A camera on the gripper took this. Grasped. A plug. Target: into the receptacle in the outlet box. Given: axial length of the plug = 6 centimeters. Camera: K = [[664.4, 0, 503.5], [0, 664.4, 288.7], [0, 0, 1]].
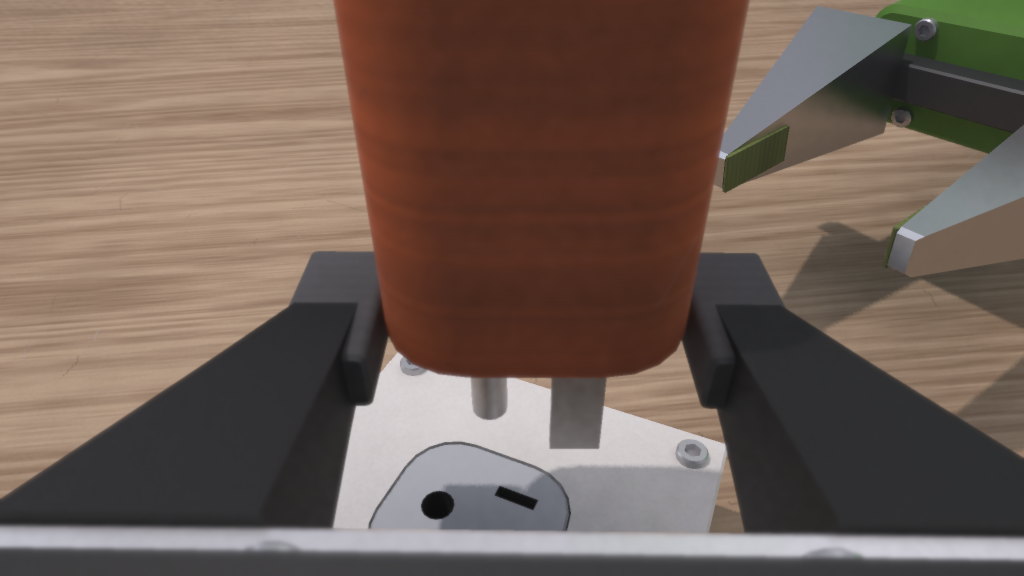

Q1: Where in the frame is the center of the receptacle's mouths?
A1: (470, 517)

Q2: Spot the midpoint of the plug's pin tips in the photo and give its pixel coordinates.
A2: (533, 409)

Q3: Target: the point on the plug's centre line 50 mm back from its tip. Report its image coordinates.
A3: (538, 31)

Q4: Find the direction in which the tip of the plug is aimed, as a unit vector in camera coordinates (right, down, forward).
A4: [0.02, 0.80, 0.60]

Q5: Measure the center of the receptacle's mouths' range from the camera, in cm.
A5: 11.1 cm

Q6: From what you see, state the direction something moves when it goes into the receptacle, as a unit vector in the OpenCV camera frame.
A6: [0.01, 0.79, 0.61]

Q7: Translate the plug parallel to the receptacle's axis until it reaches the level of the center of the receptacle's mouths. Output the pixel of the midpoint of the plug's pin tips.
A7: (530, 513)

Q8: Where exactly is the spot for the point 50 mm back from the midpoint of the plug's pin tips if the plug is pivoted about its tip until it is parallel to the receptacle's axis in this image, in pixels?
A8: (541, 32)

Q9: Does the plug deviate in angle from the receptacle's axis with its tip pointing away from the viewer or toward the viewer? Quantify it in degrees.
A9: 0°

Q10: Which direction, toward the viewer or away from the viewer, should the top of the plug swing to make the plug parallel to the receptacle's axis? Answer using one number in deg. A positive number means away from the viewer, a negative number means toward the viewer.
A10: 0

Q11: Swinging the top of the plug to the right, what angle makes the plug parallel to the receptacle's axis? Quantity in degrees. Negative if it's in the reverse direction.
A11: 0

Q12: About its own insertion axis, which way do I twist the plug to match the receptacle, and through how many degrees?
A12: Clockwise, through 23 degrees.

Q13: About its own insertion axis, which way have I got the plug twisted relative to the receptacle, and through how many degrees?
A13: Counterclockwise, through 23 degrees.

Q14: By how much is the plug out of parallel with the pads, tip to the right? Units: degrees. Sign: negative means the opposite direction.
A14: +1

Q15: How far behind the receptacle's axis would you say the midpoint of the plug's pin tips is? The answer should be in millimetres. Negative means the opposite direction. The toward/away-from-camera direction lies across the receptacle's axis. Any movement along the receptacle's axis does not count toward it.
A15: +0.4
